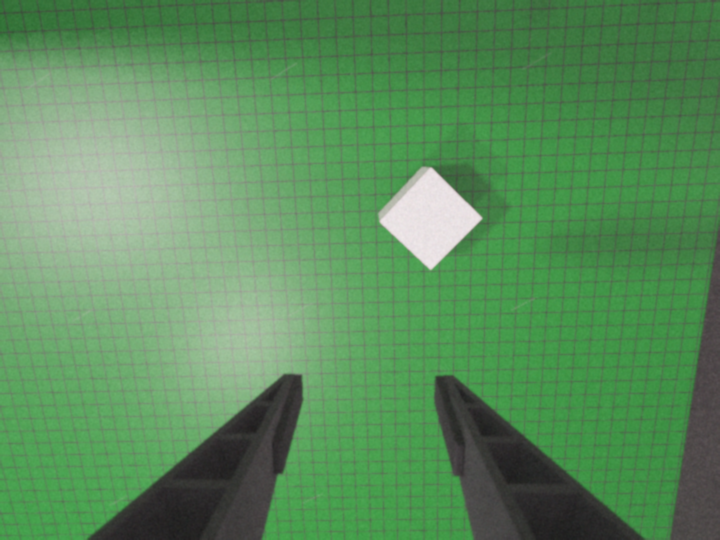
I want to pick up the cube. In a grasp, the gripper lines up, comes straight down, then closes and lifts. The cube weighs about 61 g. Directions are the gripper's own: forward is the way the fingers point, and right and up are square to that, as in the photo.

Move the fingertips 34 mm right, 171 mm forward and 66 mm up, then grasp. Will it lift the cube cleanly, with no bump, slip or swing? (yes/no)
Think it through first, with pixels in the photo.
Open fingertips: (396, 151) and (455, 151)
Their height above the table: 12 mm
Way in: clear.
Between the pads: nothing. They close 5 mm to the side of it.
Answer: no
